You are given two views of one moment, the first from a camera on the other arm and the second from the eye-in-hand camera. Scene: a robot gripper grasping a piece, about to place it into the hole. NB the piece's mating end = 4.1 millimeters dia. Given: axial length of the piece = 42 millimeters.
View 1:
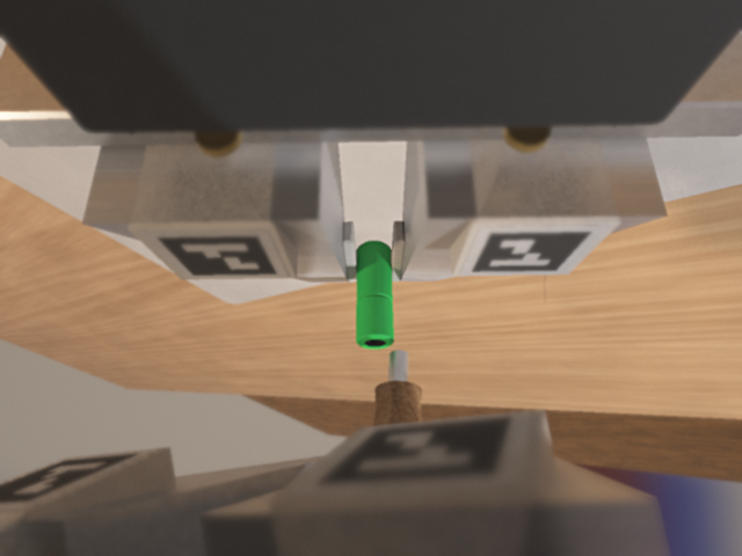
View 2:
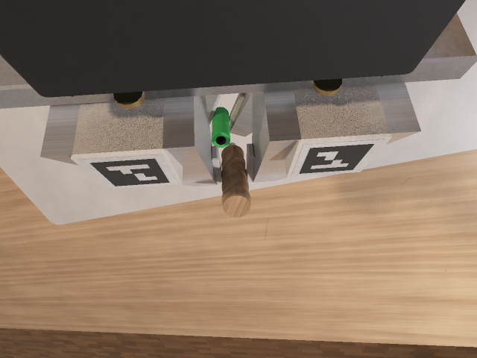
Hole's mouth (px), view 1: (375, 343)
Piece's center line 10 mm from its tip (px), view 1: (398, 400)
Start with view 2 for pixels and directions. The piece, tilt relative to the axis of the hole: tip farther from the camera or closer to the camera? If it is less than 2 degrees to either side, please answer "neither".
Farther
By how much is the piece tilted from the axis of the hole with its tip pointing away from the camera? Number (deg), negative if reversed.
8
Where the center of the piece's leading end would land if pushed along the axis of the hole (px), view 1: (398, 342)
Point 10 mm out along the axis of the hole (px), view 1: (375, 390)
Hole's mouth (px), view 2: (221, 140)
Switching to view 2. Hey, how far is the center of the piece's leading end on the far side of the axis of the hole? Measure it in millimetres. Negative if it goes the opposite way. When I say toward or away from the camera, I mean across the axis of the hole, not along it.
1.5
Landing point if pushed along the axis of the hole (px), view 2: (231, 143)
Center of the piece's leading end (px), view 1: (398, 354)
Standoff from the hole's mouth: 2.6 mm
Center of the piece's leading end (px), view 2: (232, 146)
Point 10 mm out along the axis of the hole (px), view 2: (221, 154)
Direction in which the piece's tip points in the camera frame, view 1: [0.04, -0.80, 0.60]
